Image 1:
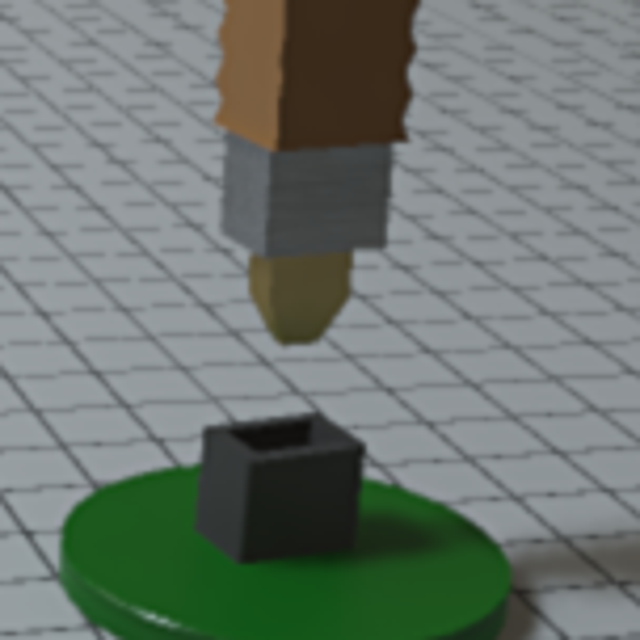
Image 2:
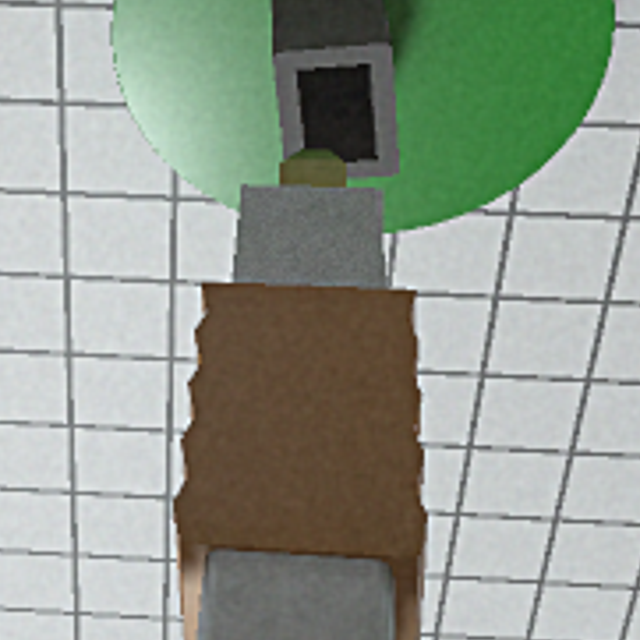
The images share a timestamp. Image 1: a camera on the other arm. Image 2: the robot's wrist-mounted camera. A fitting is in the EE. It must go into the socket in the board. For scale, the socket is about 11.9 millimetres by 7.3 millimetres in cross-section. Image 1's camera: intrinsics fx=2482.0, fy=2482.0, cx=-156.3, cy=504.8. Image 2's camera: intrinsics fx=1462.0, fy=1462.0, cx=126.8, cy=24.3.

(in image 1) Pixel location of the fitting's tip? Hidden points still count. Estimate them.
(295, 342)
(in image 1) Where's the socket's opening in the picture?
(284, 436)
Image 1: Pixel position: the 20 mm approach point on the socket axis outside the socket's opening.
(301, 275)
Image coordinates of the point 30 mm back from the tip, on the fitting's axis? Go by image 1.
(312, 89)
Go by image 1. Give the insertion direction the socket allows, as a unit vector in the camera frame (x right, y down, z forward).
[-0.03, 0.92, 0.40]
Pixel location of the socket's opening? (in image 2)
(337, 115)
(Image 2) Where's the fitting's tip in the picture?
(314, 169)
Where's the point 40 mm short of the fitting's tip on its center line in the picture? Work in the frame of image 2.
(302, 520)
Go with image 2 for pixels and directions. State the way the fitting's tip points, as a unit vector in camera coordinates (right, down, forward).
[0.13, -0.54, 0.83]
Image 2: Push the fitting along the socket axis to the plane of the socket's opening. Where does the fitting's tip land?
(310, 102)
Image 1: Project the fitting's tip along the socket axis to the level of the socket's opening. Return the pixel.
(286, 426)
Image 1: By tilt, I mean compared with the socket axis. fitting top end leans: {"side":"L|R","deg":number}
{"side":"L","deg":2.1}
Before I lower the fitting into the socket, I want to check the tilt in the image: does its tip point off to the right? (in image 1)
Yes
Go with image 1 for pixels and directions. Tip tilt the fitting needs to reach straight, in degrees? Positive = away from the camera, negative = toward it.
+2.8°
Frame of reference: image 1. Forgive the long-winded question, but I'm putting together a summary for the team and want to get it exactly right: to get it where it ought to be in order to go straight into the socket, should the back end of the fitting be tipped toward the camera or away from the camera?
Toward
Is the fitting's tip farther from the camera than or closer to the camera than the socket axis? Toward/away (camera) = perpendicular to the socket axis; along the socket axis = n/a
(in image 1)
farther
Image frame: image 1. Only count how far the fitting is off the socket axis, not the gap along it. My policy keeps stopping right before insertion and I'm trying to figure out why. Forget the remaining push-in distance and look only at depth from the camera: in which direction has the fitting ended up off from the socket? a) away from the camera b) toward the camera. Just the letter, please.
a
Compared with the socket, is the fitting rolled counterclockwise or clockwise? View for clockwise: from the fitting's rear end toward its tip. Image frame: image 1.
clockwise
